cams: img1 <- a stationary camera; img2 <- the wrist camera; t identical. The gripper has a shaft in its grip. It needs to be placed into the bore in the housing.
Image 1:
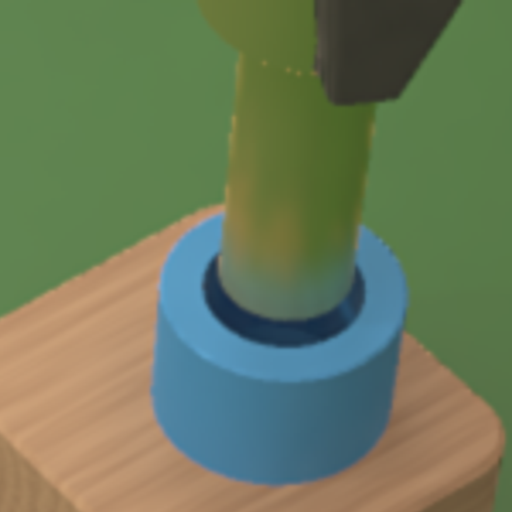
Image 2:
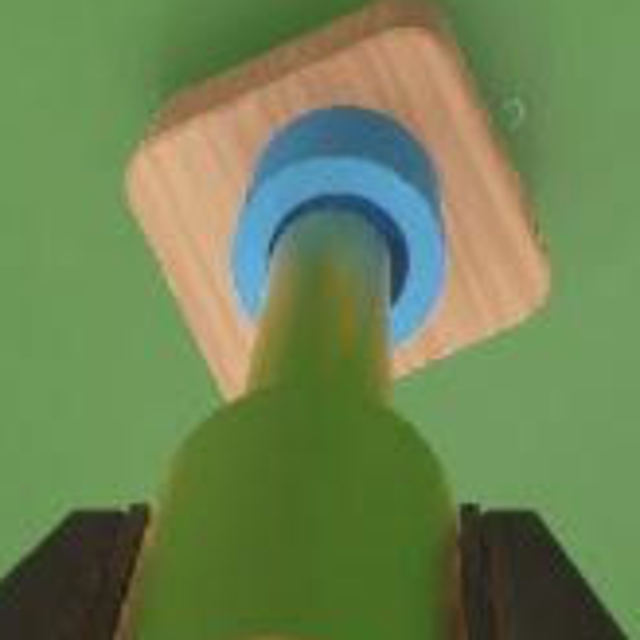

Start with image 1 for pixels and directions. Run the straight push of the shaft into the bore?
Yes. It's lined up and straight, so slide it straight in.
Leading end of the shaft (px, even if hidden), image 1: (285, 275)
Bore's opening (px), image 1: (283, 288)
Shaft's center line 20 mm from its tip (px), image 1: (299, 155)
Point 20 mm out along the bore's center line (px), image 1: (297, 168)
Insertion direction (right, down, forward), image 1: [0.01, 0.54, 0.84]
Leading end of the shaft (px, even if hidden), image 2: (330, 264)
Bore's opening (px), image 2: (338, 262)
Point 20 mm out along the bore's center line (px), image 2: (329, 350)
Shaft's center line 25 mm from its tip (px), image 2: (319, 381)
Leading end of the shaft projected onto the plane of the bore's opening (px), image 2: (331, 259)
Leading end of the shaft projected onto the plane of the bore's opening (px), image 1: (284, 282)
